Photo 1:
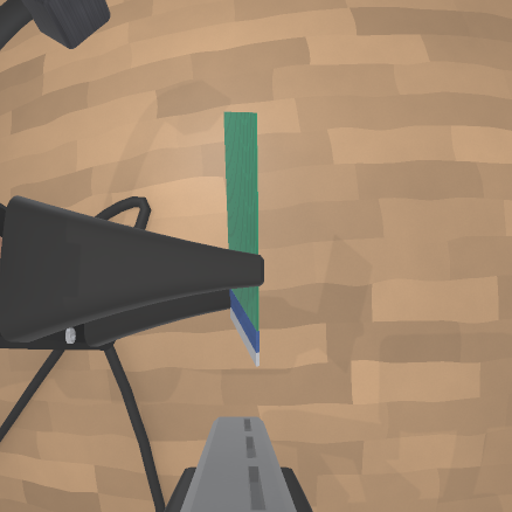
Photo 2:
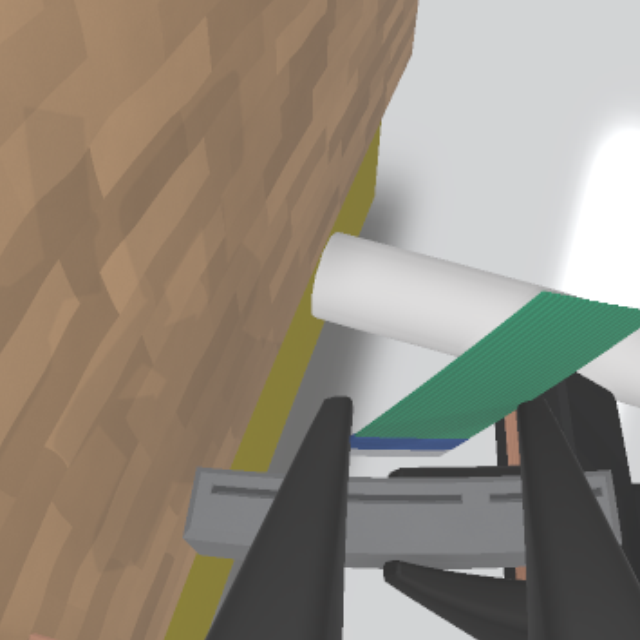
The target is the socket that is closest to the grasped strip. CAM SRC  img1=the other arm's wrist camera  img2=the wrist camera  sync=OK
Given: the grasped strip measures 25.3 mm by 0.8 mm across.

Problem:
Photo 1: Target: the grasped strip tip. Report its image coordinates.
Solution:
(243, 339)

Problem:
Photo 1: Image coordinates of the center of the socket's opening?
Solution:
(250, 445)

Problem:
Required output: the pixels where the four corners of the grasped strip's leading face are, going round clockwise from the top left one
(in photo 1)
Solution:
(230, 318), (233, 317), (258, 365), (255, 365)

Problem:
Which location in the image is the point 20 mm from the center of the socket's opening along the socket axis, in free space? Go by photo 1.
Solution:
(250, 370)

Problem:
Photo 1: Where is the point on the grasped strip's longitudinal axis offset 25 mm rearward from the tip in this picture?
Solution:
(241, 251)

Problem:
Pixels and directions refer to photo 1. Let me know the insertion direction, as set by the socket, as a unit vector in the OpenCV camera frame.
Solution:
[0.00, 1.00, -0.05]

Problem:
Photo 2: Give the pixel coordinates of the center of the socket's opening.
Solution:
(404, 498)

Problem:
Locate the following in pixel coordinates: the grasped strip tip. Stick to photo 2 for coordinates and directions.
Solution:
(387, 454)

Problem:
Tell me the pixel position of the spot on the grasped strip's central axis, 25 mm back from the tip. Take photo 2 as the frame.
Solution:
(464, 405)

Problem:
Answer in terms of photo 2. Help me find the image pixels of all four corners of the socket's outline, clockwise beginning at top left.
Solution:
(347, 493), (461, 494), (461, 502), (346, 501)

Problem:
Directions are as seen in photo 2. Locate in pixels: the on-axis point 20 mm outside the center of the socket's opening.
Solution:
(399, 463)

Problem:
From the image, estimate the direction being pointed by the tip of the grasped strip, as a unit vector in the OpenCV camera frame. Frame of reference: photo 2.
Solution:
[-0.56, 0.60, 0.57]

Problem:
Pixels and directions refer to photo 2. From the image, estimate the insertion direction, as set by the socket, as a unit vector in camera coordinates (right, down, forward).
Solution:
[0.01, 0.75, 0.67]

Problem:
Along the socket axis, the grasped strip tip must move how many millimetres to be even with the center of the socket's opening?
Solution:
28 mm

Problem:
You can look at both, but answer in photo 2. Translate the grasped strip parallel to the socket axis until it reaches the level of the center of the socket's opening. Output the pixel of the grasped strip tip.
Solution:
(395, 506)

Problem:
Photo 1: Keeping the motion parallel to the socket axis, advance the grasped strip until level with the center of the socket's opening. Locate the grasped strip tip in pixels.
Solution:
(243, 443)

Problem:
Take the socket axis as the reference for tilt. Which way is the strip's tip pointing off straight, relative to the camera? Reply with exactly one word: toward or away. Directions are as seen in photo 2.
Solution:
away

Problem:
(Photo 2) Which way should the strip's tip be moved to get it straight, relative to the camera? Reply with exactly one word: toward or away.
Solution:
toward

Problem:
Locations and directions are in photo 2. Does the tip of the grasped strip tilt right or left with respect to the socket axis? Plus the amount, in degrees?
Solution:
34 degrees left

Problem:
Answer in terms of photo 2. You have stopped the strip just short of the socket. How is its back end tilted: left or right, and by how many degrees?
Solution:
Right, 34°

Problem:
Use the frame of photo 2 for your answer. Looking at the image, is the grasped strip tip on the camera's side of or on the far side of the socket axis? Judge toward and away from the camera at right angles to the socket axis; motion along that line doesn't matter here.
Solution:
camera's side

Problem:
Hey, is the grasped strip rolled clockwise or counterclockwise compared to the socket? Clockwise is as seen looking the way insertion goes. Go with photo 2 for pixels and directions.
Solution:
counterclockwise

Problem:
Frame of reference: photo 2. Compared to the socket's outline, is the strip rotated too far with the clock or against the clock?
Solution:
against

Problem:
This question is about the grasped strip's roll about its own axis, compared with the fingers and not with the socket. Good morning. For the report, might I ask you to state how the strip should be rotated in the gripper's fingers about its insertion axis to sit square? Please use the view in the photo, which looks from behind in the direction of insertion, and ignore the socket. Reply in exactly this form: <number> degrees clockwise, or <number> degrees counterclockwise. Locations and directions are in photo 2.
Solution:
14 degrees clockwise

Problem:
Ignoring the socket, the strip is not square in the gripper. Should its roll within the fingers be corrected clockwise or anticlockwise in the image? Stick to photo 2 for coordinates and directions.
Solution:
Clockwise

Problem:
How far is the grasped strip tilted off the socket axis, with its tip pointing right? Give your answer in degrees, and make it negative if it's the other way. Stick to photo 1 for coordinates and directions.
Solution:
1

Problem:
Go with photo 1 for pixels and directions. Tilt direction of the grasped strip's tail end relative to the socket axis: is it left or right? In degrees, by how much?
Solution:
1 degree left
